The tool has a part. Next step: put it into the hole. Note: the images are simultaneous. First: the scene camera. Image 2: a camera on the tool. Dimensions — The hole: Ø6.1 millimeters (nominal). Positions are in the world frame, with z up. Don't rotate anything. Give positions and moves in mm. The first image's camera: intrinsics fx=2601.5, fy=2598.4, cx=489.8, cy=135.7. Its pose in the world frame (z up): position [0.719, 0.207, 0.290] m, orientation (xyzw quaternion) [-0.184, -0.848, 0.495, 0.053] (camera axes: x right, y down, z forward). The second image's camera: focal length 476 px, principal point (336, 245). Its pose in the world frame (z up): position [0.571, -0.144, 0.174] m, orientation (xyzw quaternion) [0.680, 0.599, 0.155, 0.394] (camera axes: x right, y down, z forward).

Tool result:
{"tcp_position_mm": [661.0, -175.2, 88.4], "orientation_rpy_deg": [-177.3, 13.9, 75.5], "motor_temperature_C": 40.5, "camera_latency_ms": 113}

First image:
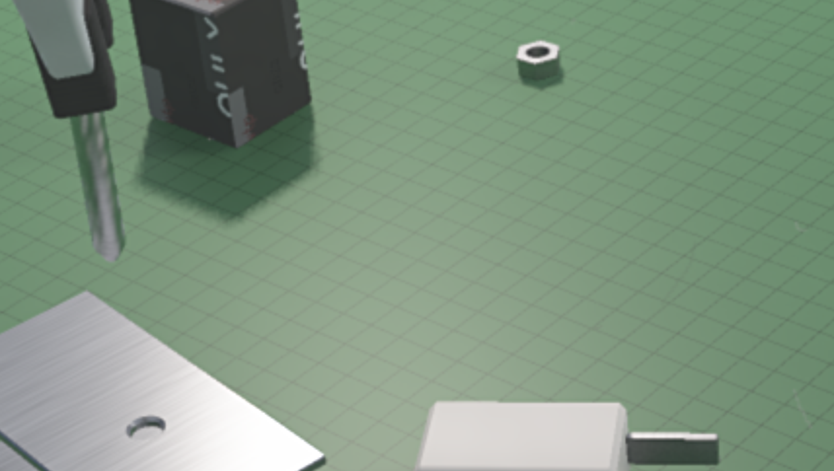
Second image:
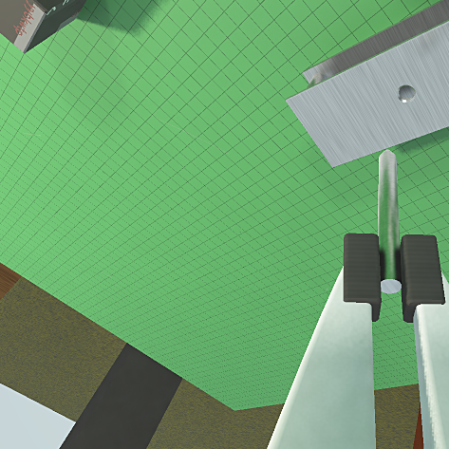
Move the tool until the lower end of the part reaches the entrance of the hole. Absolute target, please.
[661.0, -175.2, 50.7]

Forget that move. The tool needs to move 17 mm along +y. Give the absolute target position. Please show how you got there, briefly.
Now at [661.0, -175.2, 88.4]
Move by [0.0, 17.0, 0.0]
x: 661.0 + 0.0 = 661.0
y: -175.2 + 17.0 = -158.2
z: 88.4 + 0.0 = 88.4
Answer: [661.0, -158.2, 88.4]
